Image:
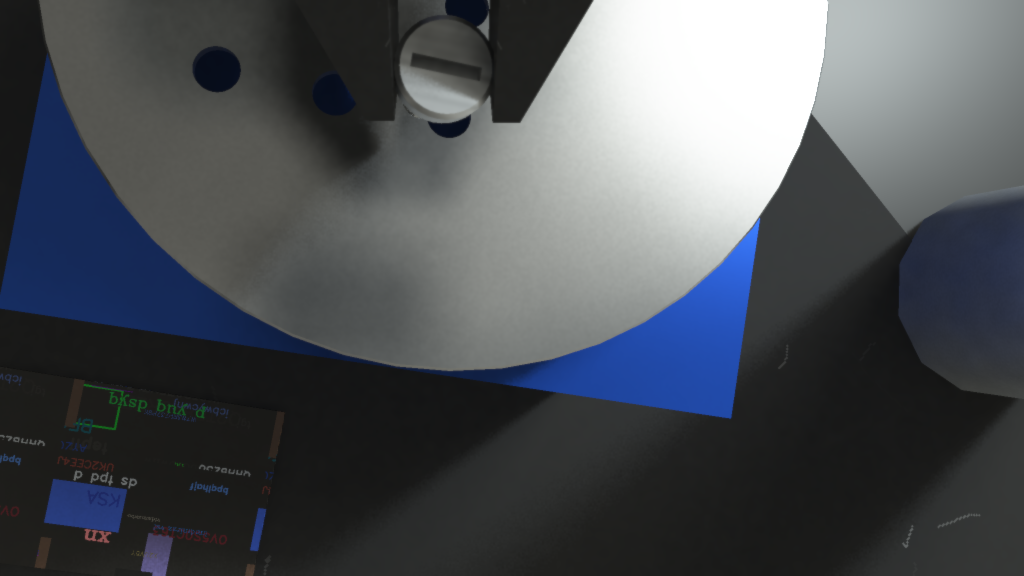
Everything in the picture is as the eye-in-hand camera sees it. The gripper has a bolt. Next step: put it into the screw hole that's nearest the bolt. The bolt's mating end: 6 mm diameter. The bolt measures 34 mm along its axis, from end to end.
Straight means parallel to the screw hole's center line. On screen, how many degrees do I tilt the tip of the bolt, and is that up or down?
7.4°, down
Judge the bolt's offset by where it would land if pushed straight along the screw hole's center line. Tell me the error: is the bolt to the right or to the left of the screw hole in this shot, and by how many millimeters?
To the left, 5.0 millimeters
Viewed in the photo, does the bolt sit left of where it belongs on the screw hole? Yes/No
Yes
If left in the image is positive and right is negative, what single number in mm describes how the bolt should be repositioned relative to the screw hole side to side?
-5.0 mm
